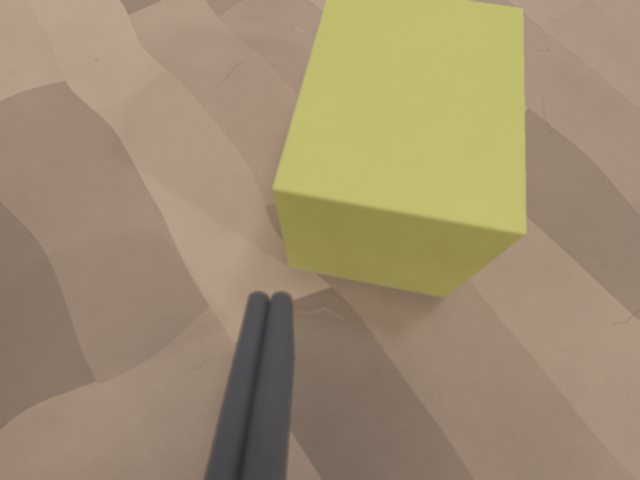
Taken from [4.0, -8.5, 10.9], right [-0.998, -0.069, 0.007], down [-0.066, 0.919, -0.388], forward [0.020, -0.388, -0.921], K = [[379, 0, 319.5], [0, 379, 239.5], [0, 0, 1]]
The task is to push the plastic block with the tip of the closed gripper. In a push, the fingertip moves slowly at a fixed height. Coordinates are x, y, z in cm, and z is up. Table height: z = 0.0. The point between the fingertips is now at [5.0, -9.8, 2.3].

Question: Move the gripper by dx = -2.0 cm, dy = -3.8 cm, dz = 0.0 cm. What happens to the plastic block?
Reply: It slides along with almost no turn.
